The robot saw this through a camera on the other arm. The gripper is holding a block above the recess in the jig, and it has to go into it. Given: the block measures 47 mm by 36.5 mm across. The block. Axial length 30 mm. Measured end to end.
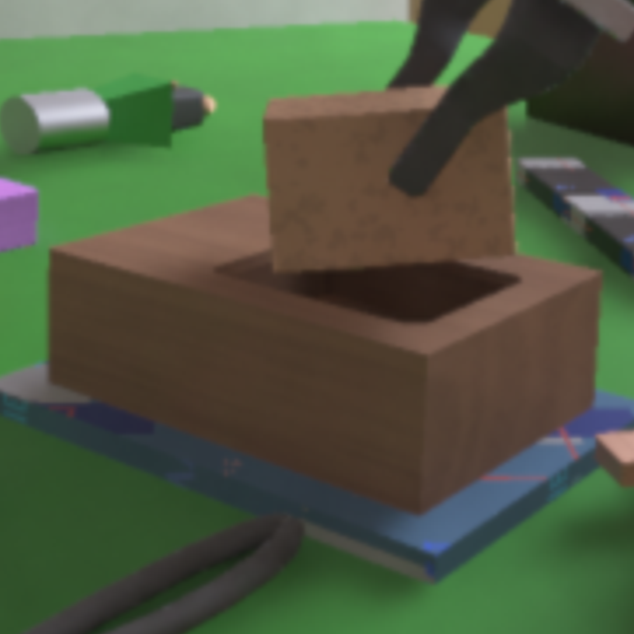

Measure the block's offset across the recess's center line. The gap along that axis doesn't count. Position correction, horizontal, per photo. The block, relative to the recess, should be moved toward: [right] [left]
Left

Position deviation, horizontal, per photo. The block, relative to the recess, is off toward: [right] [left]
Right

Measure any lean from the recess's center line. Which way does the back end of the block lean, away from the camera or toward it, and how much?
Away from the camera, 3 degrees.

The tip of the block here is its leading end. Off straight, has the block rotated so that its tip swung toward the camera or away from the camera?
Toward the camera

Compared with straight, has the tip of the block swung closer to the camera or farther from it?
closer

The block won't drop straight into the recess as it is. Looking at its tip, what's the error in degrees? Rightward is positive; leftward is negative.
+6°

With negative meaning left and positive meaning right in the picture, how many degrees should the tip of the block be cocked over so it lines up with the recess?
-6°

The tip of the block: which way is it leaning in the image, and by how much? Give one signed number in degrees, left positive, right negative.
-6°
